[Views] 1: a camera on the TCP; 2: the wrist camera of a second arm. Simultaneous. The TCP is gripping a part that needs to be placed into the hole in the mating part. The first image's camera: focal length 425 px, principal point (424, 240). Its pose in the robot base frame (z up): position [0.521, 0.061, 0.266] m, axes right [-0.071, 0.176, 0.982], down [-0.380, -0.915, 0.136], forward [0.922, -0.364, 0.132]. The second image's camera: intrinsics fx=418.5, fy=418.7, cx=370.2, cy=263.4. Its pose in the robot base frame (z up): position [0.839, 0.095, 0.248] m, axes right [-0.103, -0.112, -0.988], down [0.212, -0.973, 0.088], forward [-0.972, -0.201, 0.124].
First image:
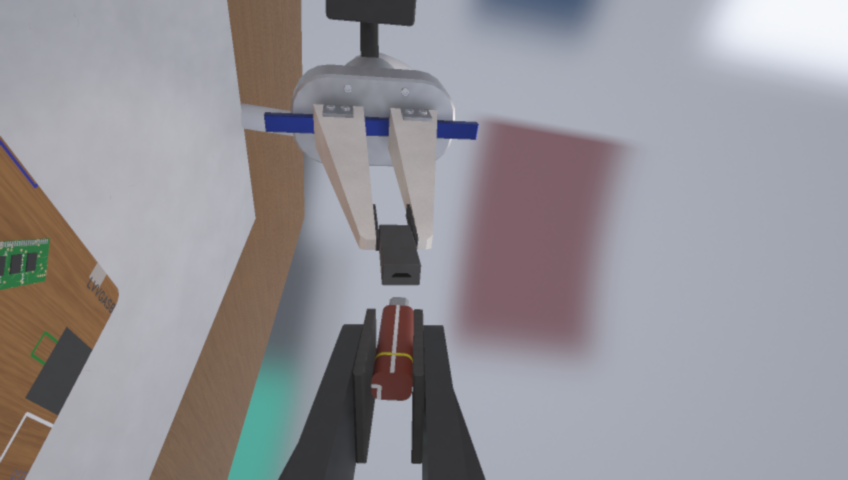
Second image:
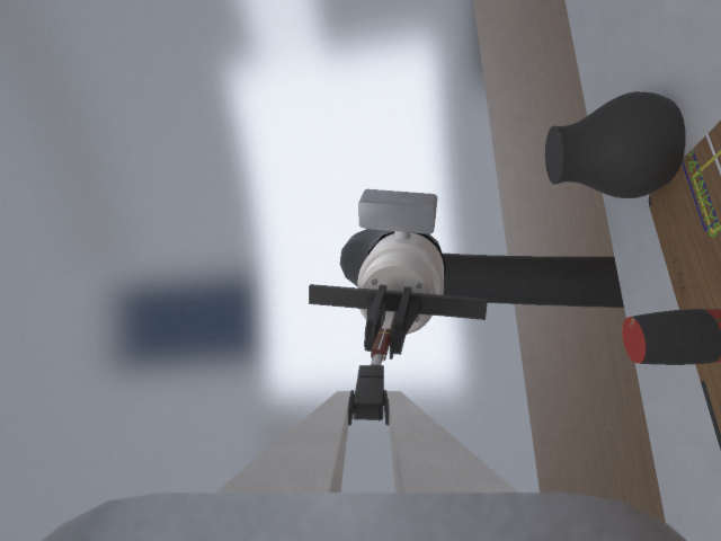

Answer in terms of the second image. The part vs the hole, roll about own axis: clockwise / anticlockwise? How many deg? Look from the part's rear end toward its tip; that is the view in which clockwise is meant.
0°
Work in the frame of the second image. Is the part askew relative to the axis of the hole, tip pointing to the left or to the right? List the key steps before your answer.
Tip at (375, 364)
30 mm back along its center line: (383, 340)
If it were straight, that would be at (377, 342)
The difference has a component of 5.6 px to the right
At about 1.66 px/mm, that's 5.6 / 1.66 = 3.4 mm
Its rear end leans asin(3.4 / 30) = 7° that way, so its tip points to the left
Final answer: left
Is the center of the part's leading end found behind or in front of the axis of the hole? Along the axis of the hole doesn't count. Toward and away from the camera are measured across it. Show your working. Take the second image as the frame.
The second image: tip at (375, 364), hole at (371, 372)
The first image: tip at (399, 298), hole at (401, 275)
Let g be the gap along the axis, d the offset away from the second image's camera, and s the offset to the right in the second image
s ≈ 1.7 mm
In the second image it looks 4.0 mm out along the axis: 0.45 g - 0.89 d + 0.01 s = 4.0
In the first image it looks 6.8 mm out along the axis: 0.47 g + 0.88 d - 0.11 s = 6.8
Solving: g = 11.9 mm, d = 1.6 mm
Final answer: behind
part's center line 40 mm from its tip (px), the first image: (391, 386)
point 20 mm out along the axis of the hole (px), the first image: (407, 307)
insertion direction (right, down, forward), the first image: [-0.13, -0.39, 0.91]
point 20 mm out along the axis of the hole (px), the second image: (373, 355)
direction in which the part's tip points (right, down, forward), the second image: [-0.16, 0.25, -0.95]
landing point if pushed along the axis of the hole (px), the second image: (374, 375)
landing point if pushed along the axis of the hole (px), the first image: (396, 279)
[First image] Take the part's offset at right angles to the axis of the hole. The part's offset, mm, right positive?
-1.8 mm
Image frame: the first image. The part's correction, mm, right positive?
1.8 mm
